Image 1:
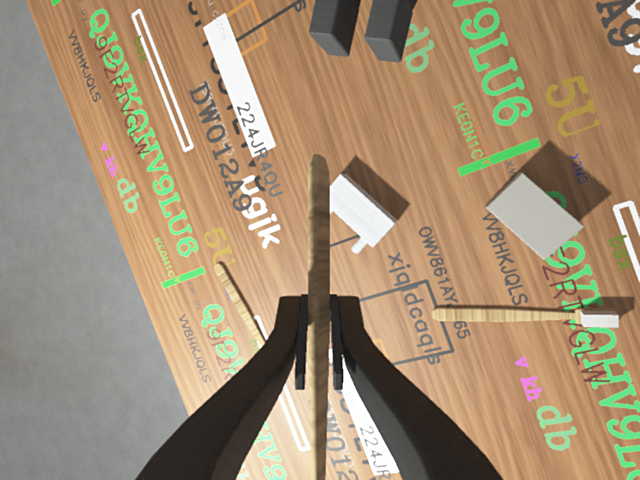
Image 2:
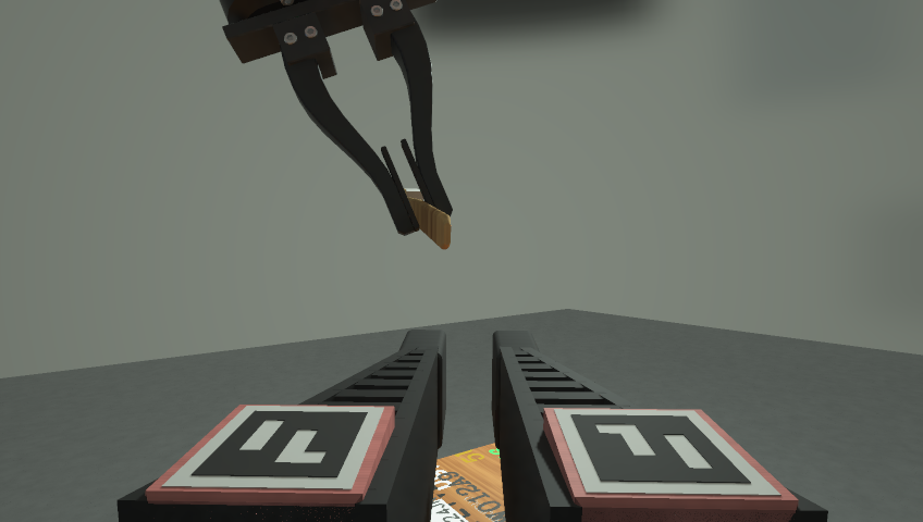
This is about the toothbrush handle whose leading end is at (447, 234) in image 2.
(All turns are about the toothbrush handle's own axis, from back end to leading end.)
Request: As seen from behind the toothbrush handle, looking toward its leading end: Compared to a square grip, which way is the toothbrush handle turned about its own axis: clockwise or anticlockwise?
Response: Anticlockwise

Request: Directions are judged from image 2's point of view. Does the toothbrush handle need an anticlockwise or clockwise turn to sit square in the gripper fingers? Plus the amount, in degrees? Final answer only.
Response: Anticlockwise, 21 deg

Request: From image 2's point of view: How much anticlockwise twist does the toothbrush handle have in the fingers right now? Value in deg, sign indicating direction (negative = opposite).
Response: -21
